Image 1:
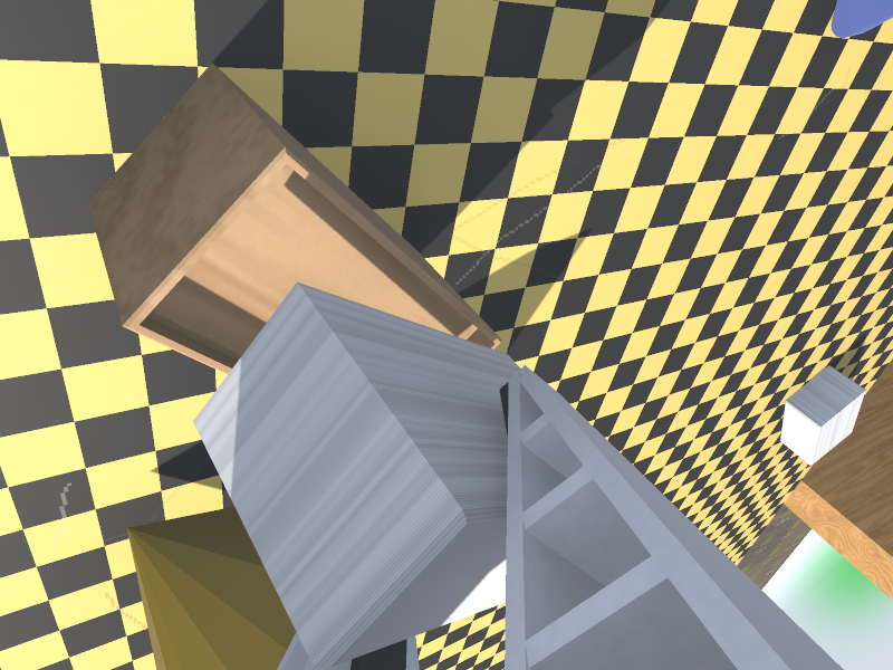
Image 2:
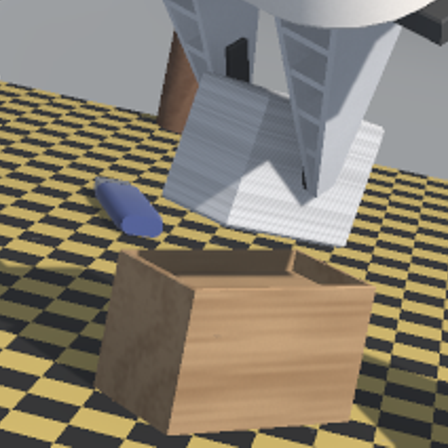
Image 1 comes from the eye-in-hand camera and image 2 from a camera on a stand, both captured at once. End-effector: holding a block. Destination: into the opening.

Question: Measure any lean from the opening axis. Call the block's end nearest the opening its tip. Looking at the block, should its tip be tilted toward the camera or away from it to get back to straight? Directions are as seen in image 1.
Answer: away
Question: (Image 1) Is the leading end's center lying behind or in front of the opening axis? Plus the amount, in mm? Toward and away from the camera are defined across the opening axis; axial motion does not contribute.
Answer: 1.1 mm in front
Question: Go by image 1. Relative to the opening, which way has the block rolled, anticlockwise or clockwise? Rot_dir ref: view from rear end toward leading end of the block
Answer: anticlockwise
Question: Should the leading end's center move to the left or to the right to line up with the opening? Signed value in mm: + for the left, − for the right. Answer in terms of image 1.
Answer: -0.3
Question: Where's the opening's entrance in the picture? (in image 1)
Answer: (352, 336)
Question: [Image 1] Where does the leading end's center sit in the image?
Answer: (378, 377)
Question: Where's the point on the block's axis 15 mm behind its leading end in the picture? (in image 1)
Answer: (439, 460)
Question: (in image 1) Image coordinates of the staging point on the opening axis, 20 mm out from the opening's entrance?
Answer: (415, 426)
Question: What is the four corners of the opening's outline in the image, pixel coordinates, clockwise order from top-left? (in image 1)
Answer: (286, 163), (495, 343), (394, 445), (139, 324)
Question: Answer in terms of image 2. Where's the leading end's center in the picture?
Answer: (254, 224)
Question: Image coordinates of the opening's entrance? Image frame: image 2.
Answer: (249, 267)
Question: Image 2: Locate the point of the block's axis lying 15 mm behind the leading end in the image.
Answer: (275, 163)
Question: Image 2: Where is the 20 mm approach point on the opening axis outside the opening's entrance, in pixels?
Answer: (265, 184)
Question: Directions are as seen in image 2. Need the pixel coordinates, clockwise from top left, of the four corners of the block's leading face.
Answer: (164, 198), (280, 221), (339, 248), (224, 226)
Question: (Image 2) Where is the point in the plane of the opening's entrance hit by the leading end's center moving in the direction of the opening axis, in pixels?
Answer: (245, 267)
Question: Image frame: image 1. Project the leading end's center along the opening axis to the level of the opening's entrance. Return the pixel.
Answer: (347, 332)
